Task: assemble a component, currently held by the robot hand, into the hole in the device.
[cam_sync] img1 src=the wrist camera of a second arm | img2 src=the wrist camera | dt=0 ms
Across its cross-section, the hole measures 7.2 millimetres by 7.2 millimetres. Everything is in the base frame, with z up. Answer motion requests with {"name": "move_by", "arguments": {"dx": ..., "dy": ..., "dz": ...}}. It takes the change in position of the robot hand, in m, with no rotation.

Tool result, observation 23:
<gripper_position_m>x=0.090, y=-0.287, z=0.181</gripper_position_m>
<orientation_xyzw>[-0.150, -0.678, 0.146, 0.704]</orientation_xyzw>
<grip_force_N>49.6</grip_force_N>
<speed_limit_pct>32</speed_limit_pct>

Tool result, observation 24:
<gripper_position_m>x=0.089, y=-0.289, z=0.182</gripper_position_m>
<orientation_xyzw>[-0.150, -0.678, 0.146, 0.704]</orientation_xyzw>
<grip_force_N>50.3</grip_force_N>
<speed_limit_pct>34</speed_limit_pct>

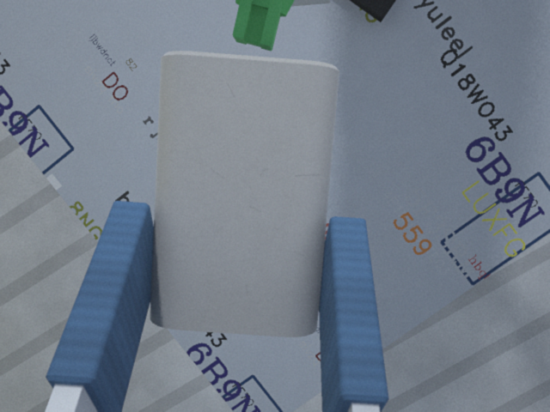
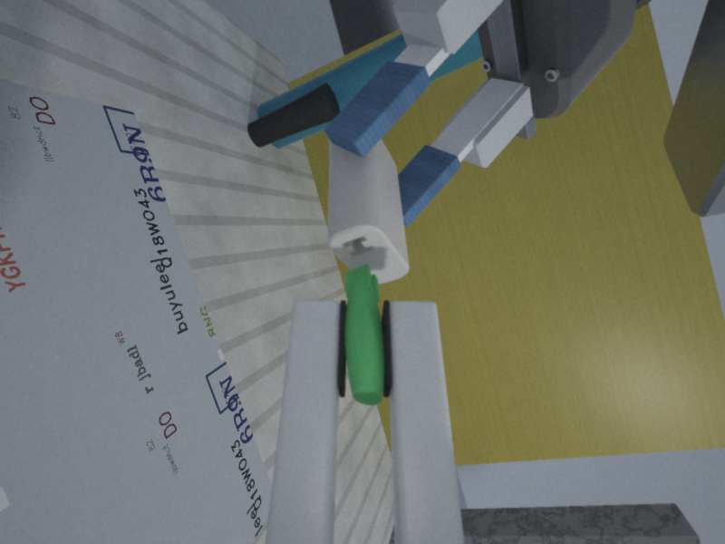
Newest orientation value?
[-0.150, -0.678, 0.146, 0.704]
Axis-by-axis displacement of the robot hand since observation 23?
x=-0.001, y=-0.002, z=0.001
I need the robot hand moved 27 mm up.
{"name": "move_by", "arguments": {"dx": 0.000, "dy": 0.000, "dz": 0.027}}
